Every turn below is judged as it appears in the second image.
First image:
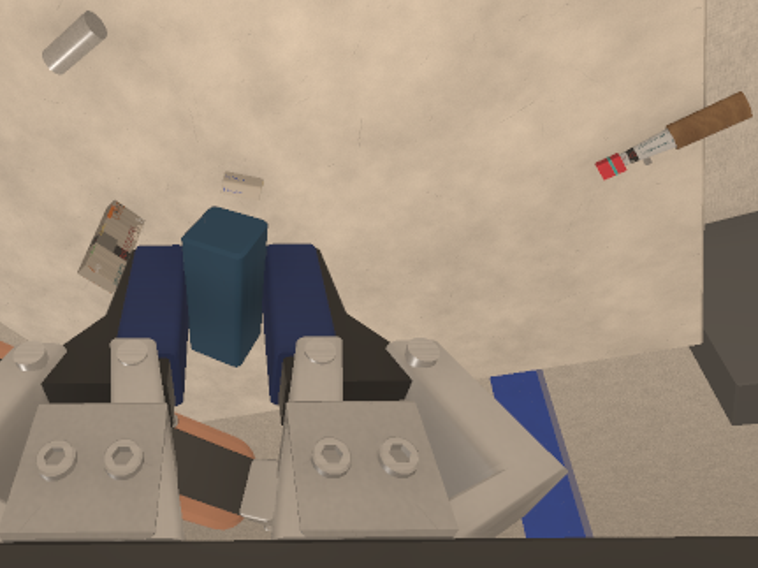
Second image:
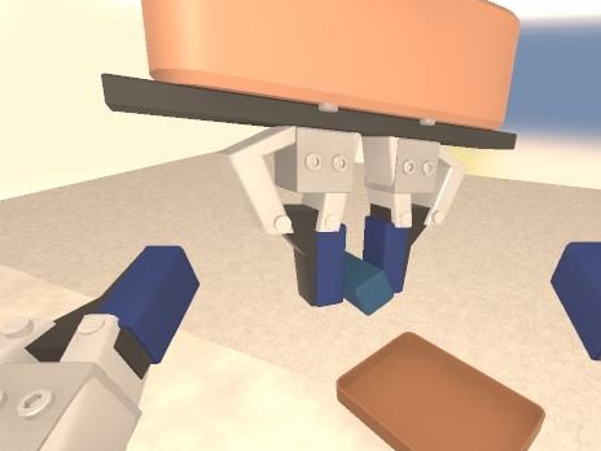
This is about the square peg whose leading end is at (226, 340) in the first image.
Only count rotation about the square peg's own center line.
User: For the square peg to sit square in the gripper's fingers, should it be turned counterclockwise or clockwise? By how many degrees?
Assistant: Clockwise, 28°
